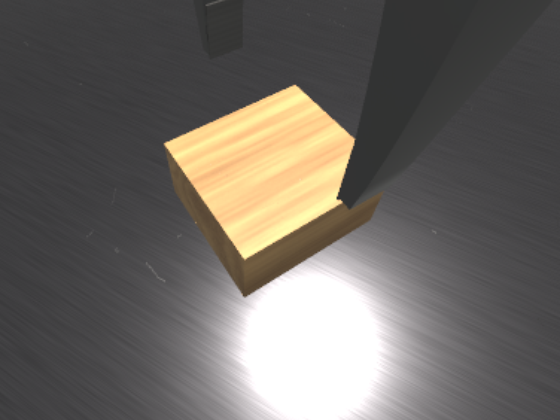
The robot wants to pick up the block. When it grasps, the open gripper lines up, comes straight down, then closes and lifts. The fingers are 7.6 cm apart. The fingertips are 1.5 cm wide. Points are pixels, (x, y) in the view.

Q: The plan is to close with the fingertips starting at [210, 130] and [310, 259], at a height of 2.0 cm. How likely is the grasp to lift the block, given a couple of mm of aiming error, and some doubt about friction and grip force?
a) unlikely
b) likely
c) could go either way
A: b
